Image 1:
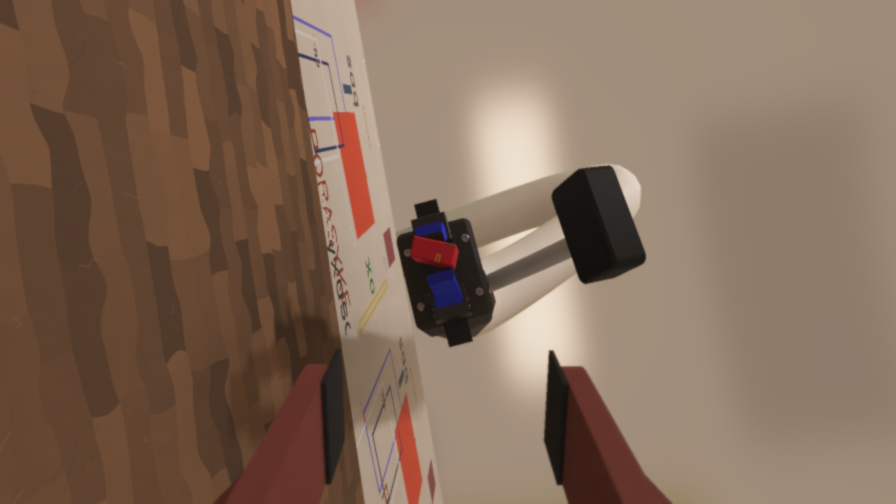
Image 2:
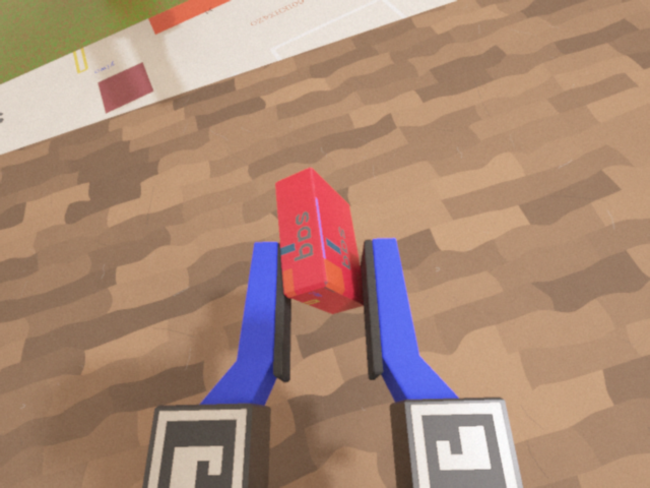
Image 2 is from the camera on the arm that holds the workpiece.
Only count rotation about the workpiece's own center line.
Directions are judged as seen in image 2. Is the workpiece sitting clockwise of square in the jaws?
no
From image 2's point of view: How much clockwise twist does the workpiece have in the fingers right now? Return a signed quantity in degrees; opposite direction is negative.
-27
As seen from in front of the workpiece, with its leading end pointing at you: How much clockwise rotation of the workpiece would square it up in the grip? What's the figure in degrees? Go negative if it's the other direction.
-27
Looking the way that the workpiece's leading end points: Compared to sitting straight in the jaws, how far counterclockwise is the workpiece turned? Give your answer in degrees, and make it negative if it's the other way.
+27
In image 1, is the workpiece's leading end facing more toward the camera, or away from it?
toward
